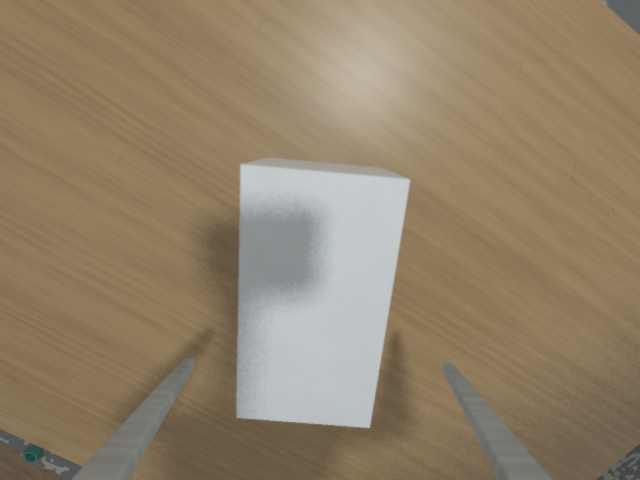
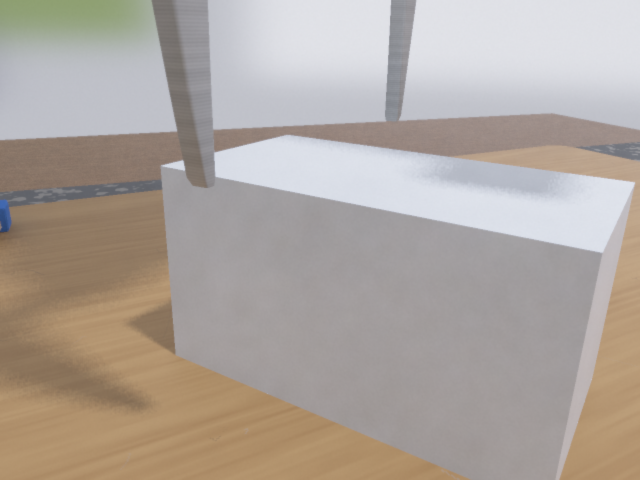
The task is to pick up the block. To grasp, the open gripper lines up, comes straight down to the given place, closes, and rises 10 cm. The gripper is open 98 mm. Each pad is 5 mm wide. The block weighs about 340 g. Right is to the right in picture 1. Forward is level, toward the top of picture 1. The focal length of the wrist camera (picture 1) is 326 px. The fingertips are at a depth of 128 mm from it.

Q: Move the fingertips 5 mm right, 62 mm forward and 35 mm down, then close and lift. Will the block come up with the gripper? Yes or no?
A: Yes

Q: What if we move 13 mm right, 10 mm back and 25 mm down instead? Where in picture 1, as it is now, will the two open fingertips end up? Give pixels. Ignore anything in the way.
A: (242, 346) and (448, 351)

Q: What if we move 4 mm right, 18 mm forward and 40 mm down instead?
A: (228, 280) and (426, 284)
